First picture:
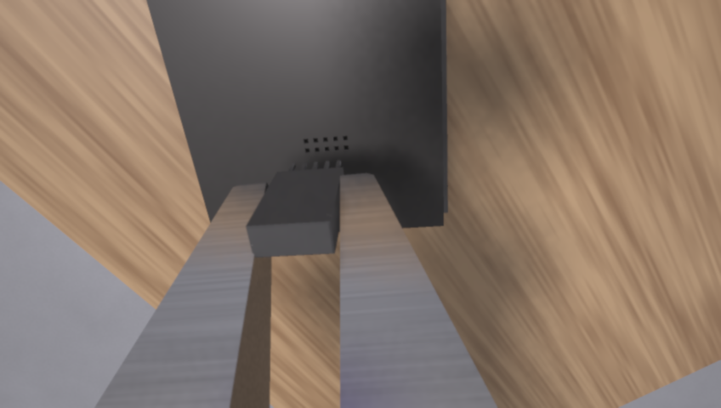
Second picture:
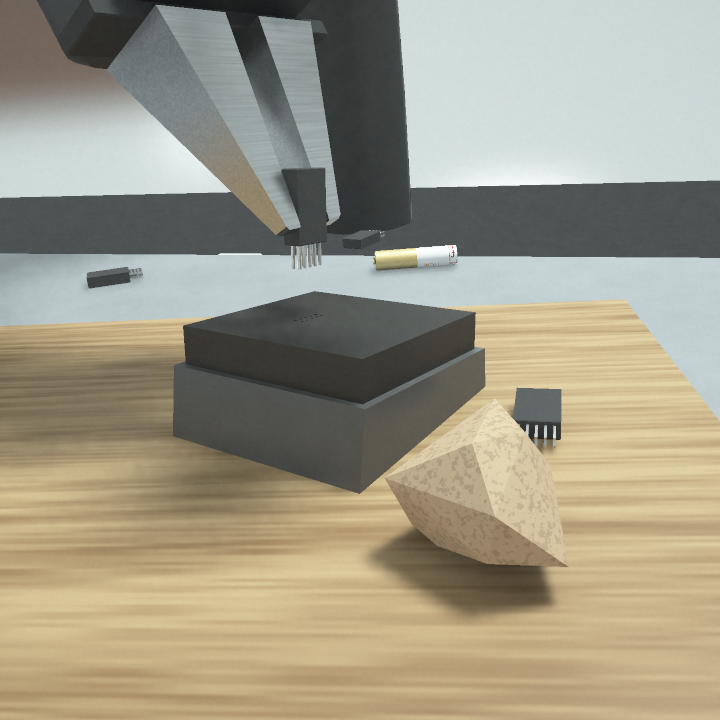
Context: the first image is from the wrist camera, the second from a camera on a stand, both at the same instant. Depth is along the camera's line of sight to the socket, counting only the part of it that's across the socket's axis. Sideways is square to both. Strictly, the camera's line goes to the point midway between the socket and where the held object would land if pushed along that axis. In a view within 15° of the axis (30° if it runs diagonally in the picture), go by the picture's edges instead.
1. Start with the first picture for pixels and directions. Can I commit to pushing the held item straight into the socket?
Yes. It's lined up and straight, so slide it straight in.
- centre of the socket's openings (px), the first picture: [326, 144]
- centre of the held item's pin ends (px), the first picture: [317, 168]
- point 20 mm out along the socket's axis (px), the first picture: [314, 175]
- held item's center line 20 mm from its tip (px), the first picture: [301, 211]
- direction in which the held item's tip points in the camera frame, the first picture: [0.05, -0.46, 0.89]
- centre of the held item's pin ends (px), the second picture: [306, 266]
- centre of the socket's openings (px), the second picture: [308, 317]
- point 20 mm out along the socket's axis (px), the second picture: [306, 255]
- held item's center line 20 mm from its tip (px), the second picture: [304, 202]
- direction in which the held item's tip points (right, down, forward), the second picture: [0.01, 0.96, 0.28]
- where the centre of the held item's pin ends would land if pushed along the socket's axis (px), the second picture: [308, 317]
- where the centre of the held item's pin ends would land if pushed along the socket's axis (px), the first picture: [326, 144]
